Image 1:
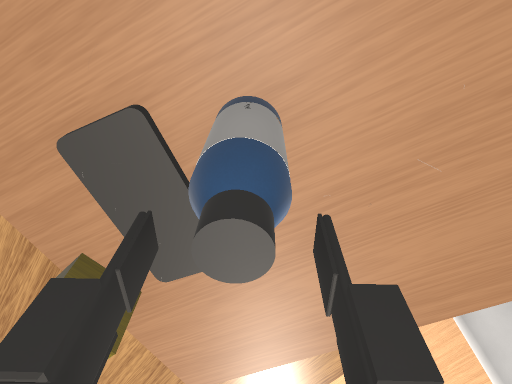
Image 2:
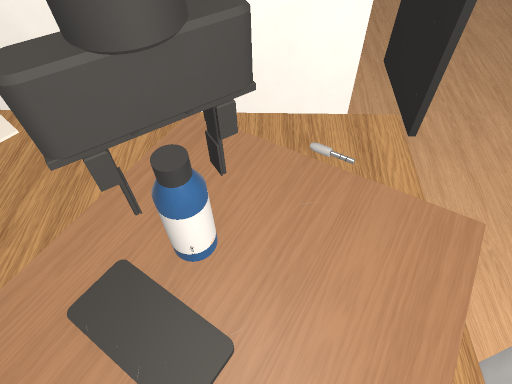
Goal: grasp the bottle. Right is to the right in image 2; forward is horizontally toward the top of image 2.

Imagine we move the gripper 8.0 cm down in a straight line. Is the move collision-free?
No
